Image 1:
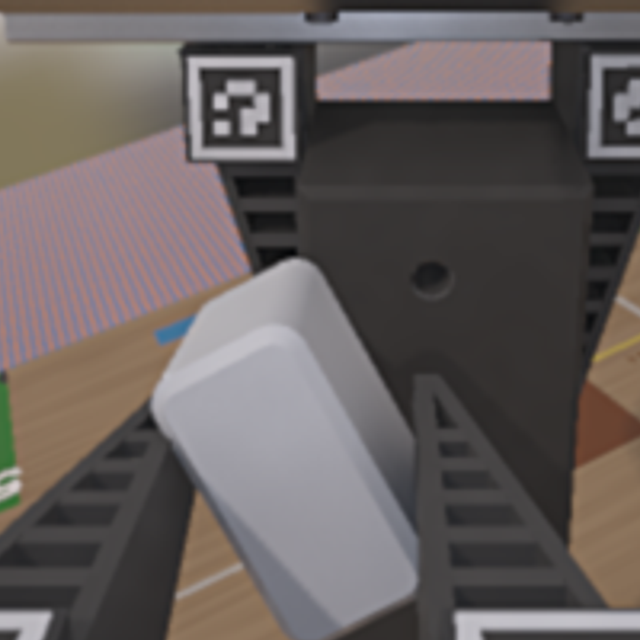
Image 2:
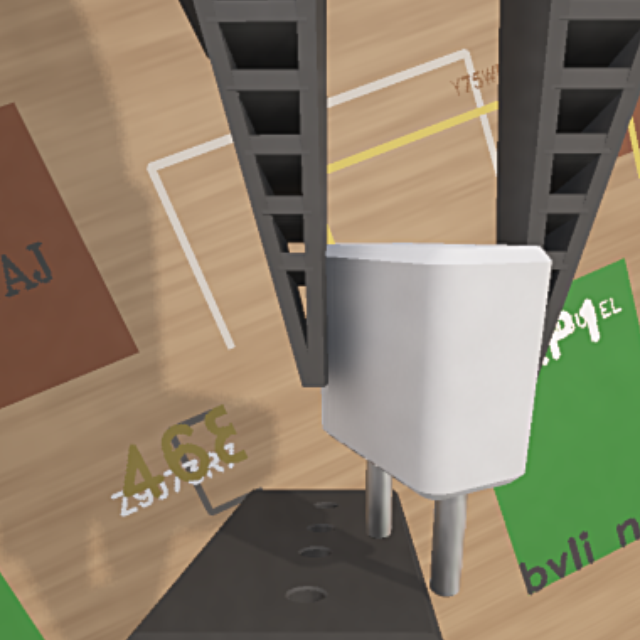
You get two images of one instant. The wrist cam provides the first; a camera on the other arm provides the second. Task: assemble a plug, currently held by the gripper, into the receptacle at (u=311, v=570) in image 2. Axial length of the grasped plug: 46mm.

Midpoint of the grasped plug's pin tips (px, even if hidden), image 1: (320, 342)
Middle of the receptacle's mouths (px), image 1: (431, 340)
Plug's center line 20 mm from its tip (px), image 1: (310, 396)
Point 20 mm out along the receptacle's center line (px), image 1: (437, 423)
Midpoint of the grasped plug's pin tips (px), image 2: (408, 559)
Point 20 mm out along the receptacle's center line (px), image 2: (309, 447)
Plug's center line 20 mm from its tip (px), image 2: (413, 439)
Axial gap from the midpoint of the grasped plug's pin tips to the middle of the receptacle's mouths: 2 mm
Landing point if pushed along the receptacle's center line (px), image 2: (408, 573)
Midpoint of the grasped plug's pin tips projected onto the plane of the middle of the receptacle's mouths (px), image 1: (321, 334)

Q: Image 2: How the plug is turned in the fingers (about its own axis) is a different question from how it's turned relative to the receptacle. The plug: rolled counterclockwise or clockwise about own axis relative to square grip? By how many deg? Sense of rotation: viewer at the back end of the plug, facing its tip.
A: 28° counterclockwise

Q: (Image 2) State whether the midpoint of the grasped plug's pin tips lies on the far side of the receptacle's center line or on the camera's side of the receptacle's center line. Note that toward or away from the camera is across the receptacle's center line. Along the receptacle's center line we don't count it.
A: Camera's side

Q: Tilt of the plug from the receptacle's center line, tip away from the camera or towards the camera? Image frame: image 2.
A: Away

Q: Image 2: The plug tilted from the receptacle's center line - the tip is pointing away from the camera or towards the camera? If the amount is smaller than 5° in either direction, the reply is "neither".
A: Away

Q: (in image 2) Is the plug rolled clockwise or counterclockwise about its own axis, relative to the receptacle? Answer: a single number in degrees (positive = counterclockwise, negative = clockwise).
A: 28

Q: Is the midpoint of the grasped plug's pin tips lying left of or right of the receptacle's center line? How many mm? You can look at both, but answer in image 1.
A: 15 mm left
